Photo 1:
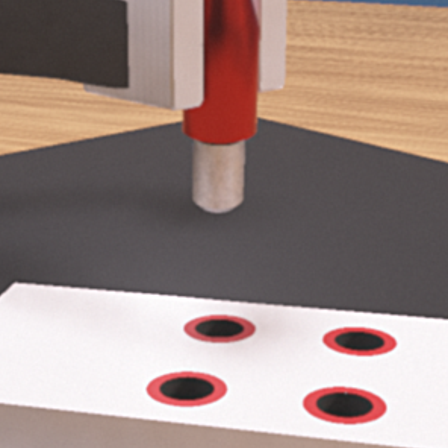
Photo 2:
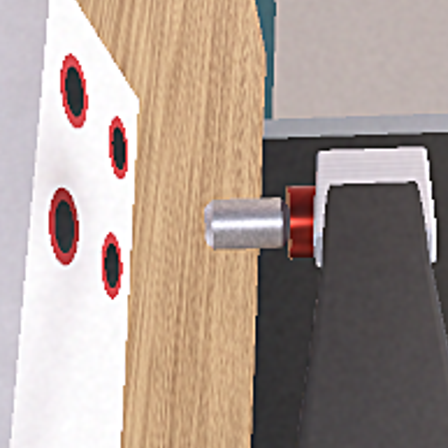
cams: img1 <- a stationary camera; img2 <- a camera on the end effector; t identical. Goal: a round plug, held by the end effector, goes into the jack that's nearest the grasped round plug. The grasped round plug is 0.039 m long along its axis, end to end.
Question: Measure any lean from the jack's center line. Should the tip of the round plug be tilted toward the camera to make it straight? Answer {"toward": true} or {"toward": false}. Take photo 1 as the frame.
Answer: {"toward": true}

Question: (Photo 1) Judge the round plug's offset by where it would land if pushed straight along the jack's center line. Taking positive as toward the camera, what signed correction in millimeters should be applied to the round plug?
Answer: -1 mm

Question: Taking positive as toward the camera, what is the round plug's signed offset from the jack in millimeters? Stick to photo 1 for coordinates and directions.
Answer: +1 mm
